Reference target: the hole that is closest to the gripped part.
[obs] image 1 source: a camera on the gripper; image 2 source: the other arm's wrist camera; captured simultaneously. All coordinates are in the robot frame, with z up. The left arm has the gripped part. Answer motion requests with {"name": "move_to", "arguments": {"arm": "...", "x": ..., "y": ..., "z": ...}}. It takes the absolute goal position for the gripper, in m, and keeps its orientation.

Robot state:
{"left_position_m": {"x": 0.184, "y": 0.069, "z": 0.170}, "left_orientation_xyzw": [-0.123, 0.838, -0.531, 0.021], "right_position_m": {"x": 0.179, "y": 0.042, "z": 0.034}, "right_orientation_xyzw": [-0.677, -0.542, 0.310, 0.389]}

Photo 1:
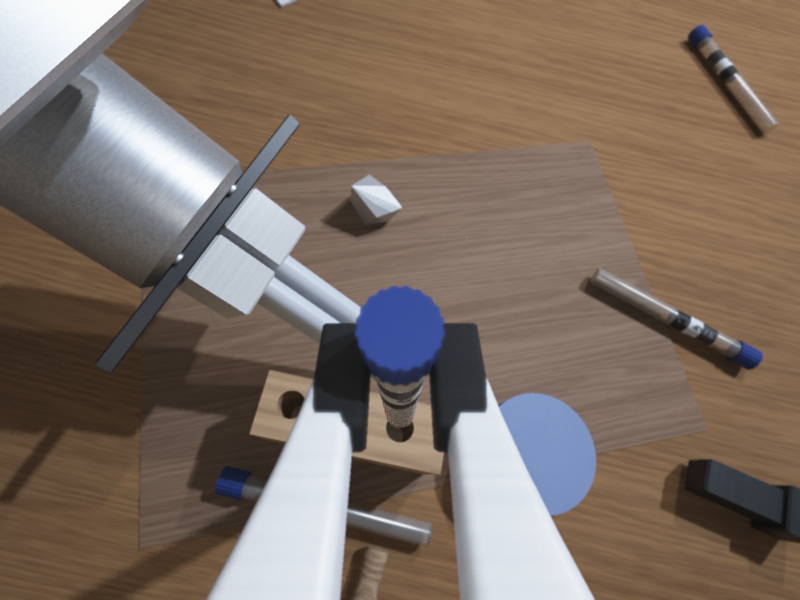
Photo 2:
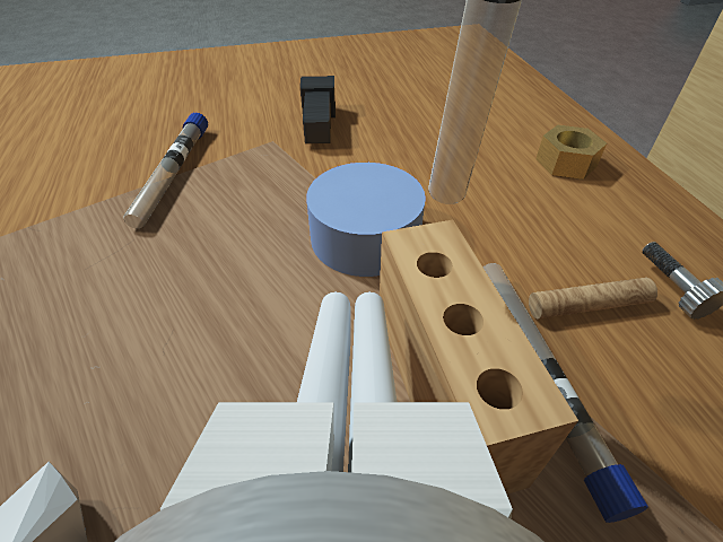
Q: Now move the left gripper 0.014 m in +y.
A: {"name": "move_to", "arguments": {"arm": "left", "x": 0.184, "y": 0.083, "z": 0.170}}
